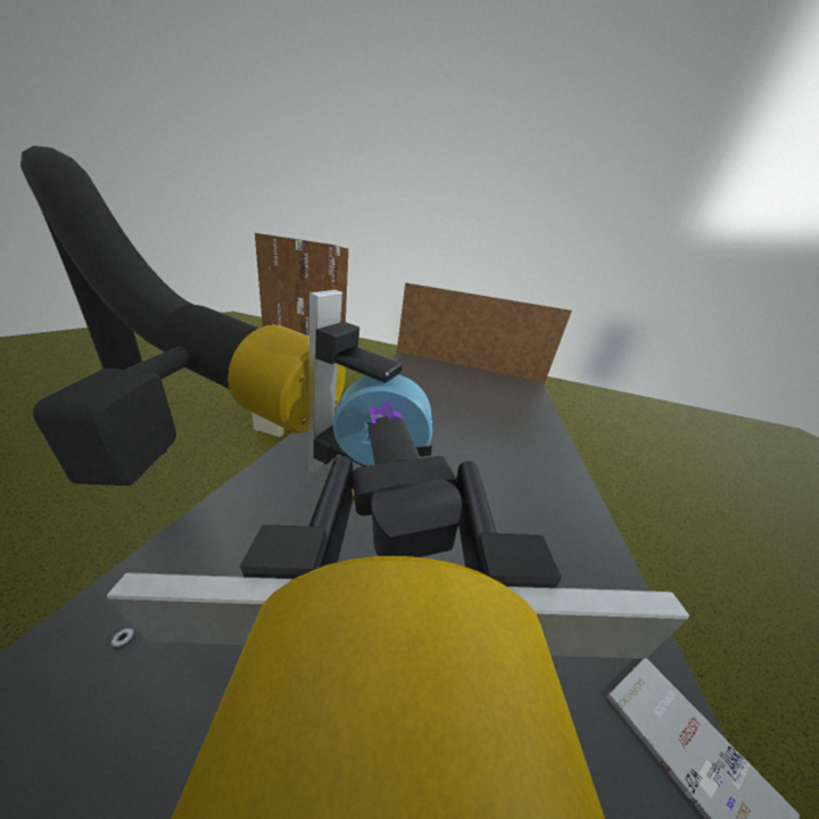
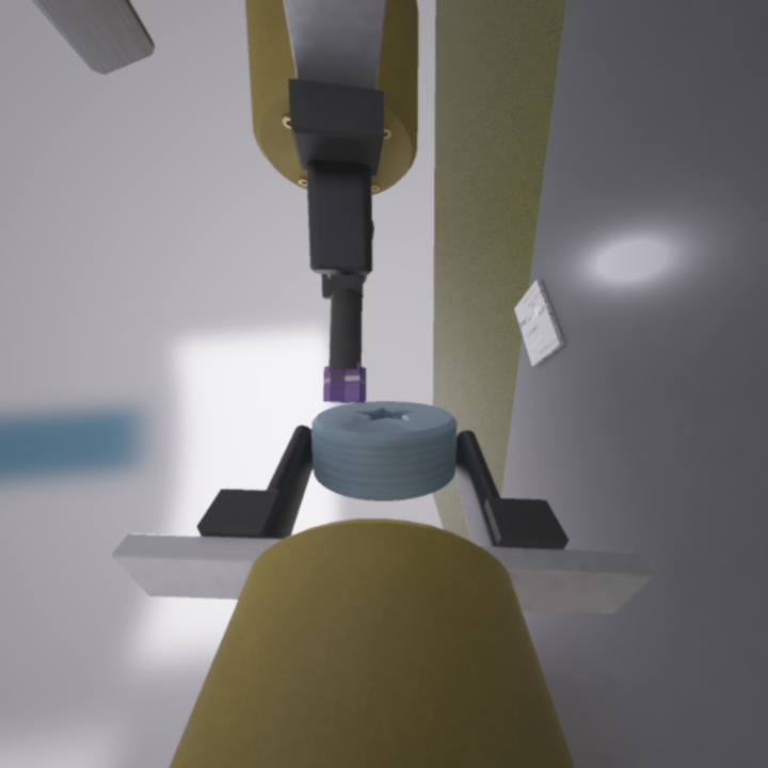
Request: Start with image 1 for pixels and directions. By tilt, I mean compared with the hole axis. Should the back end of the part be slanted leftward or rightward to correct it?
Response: It should be slanted leftward.
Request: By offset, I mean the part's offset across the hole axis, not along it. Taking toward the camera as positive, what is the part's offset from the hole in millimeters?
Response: 17.6 mm
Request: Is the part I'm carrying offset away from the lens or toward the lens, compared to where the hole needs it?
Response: It's offset toward the lens.
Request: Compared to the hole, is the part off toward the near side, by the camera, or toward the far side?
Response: Toward the near side, 17.6 mm.
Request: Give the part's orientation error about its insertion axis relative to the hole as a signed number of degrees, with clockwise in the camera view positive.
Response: -4°
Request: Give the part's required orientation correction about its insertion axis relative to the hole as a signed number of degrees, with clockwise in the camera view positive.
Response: 4°
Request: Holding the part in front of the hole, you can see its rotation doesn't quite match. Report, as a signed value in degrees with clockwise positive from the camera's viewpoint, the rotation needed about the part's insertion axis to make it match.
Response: +4 degrees
